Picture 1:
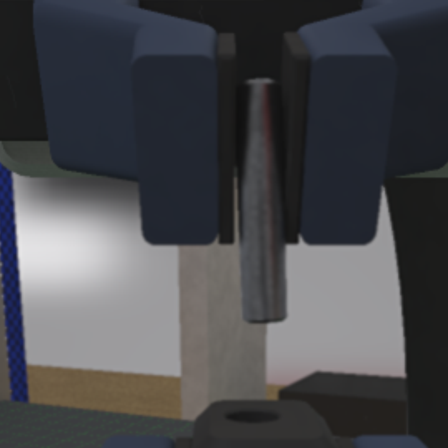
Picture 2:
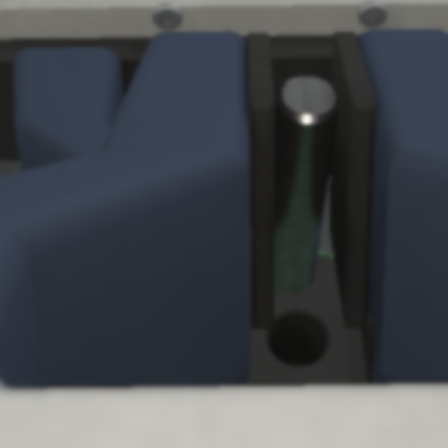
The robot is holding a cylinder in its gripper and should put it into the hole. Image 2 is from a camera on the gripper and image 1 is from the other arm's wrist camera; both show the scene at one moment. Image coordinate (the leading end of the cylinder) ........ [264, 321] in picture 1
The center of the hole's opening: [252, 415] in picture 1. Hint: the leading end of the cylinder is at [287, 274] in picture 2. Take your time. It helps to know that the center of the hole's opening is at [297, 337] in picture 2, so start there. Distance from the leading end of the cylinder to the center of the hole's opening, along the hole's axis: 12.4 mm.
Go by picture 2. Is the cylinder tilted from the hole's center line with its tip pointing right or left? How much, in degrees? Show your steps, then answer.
Tip at [287, 274]
20 mm back along its center line: [302, 154]
If it were straight, that would be at [292, 150]
The difference has a component of 9.8 px right
At about 10.36 px/mm, that's 9.8 / 10.36 = 0.9 mm
Its rear end leans asin(0.9 / 20) = 3° that way, so its tip points left
=> 3° left
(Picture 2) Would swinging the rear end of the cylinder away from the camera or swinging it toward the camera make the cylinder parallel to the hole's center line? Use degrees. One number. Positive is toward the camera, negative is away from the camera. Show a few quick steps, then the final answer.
If it were straight, the cylinder would be seen about 35° from end-on
It's seen about 34° from end-on
Its rear end leans 35 - 34 = 1° toward the camera, so its tip points away from the camera
=> -1
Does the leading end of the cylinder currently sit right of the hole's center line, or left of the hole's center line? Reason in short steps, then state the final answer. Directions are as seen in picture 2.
Tip at [287, 274], hole at [297, 337]
Gap along the axis ≈ 12.4 mm
Pushed straight in, it lands at [285, 337]
Its miss has a component of 12.2 px left
Scale that way ≈ 8.51 px/mm
Offset = 12.2 / 8.51 = 1.4 mm
=> Left
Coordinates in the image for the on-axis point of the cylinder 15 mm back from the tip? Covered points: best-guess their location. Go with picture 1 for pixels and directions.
[260, 199]
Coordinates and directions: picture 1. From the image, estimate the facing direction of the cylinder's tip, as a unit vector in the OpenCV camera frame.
[0.05, 0.97, 0.23]
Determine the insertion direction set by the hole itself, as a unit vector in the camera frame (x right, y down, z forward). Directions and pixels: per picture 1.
[0.00, 0.97, 0.26]
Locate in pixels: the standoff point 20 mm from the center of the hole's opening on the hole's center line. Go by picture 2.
[303, 231]
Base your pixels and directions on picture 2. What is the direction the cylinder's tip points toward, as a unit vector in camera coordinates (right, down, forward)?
[-0.05, 0.75, 0.65]
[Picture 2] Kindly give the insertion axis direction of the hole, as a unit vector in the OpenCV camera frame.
[0.00, 0.77, 0.64]
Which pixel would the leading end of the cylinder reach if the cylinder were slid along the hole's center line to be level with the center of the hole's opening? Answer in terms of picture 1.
[263, 415]
